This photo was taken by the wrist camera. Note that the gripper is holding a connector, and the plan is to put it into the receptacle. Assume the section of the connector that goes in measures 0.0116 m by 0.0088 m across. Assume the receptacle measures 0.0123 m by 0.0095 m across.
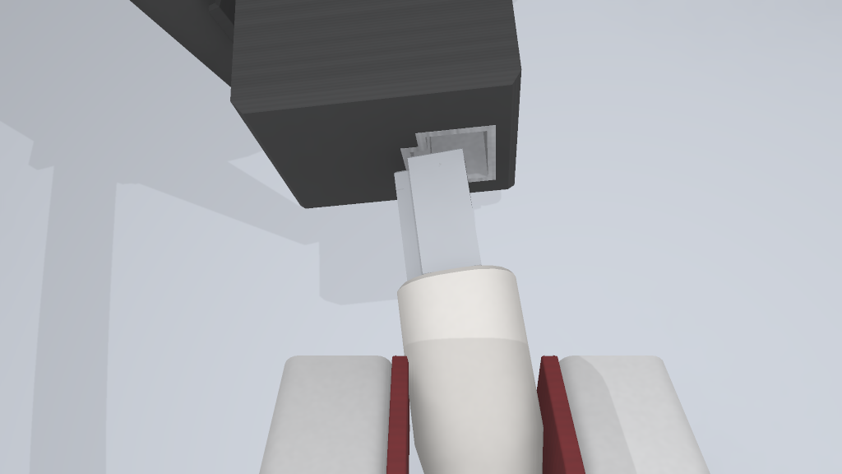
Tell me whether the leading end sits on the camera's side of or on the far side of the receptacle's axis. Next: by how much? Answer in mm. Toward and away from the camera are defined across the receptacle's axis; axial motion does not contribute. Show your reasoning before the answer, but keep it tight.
Leading end at (439, 172), receptacle at (458, 158)
Gap along the axis ≈ 1.6 mm
Pushed straight in, it lands at (438, 161)
Its miss has a component of 1.3 px away from the camera
Scale that way ≈ 3.69 px/mm
Offset = 1.3 / 3.69 = 0.4 mm
So: Far side, 0.4 mm
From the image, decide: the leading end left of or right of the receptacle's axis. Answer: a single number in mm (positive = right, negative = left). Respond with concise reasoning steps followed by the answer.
Leading end at (439, 172), receptacle at (458, 158)
Gap along the axis ≈ 1.6 mm
Pushed straight in, it lands at (438, 161)
Its miss has a component of 19.9 px left
Scale that way ≈ 7.87 px/mm
Offset = 19.9 / 7.87 = 2.5 mm
So: -2.5
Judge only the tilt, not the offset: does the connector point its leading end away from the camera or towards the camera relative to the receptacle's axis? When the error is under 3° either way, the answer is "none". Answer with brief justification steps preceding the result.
If it were straight, the connector would be seen about 63° from end-on
It's seen about 64° from end-on
Its rear end leans 64 - 63 = 1° away from the camera, so its leading end points towards the camera
So: none
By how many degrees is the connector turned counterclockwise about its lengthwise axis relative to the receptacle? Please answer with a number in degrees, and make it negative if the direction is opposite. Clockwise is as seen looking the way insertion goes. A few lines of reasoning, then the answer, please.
Across its leading end, its midline runs from (405, 178) to (474, 166)
Matched to the receptacle, that would run from (405, 177) to (474, 167)
So it's rolled about 2° counterclockwise
So: 2
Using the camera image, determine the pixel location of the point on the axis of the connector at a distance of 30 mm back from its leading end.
(475, 414)
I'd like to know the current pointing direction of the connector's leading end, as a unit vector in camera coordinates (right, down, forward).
[-0.12, -0.93, 0.35]
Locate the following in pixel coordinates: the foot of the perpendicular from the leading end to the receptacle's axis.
(459, 169)
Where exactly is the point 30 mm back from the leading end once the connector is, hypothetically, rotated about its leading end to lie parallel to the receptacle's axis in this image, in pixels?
(458, 415)
